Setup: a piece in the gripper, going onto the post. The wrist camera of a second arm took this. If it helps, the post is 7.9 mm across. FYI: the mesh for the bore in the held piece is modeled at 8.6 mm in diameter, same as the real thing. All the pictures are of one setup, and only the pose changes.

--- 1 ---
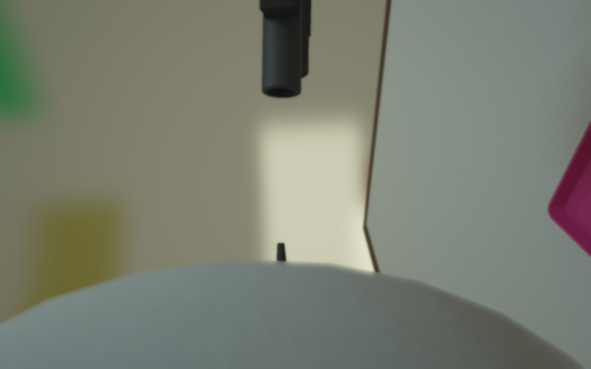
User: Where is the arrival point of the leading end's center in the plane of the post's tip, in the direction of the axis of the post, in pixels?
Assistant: [286, 240]

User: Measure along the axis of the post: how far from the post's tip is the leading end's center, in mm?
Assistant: 44.6 mm

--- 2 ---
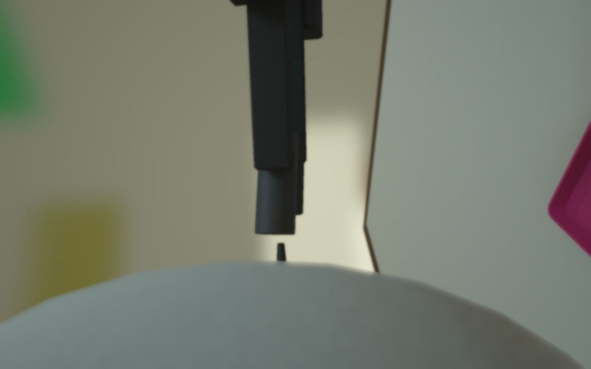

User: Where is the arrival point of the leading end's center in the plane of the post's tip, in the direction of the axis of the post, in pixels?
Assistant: [275, 250]

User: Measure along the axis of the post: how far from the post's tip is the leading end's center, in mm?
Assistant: 4.6 mm

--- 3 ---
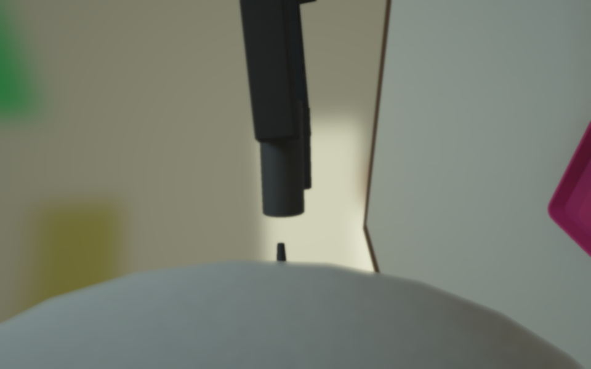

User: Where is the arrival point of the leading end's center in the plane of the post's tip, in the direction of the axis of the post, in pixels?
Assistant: [285, 252]

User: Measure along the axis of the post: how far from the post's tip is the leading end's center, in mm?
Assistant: 11.2 mm

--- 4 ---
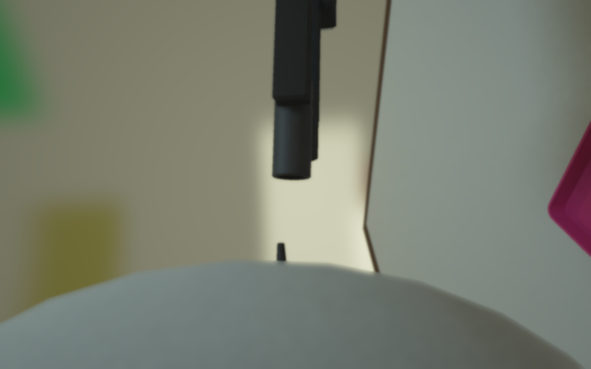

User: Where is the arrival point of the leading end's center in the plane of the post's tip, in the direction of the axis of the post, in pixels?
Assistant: [293, 242]

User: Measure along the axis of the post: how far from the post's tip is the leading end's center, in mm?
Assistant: 19.9 mm

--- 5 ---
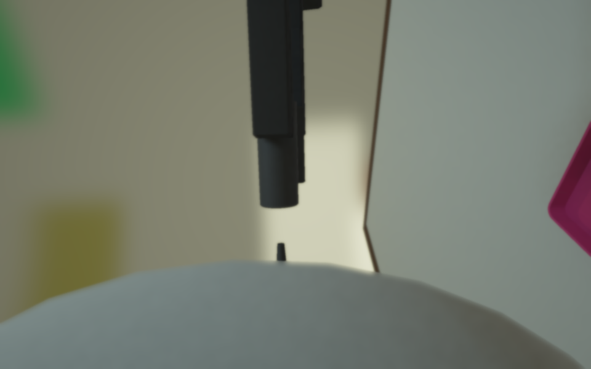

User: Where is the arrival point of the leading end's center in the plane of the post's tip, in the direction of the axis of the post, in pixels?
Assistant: [280, 243]

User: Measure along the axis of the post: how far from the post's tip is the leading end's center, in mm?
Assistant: 12.0 mm
